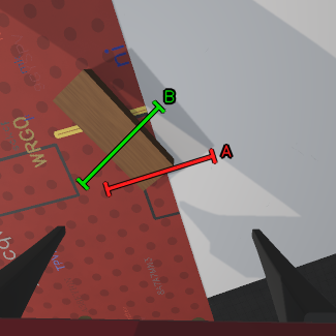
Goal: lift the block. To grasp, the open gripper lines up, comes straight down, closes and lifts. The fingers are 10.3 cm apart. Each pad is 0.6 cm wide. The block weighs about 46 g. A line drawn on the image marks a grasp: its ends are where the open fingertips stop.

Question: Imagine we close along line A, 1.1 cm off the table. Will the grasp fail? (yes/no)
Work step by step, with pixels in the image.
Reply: Open fingertips: [107, 189] and [213, 156]
Way in: clear.
The fingers overlap it by 0.9 cm from their tips.
They meet a corner or a slope.
That's too steep for friction to hold.
Answer: yes
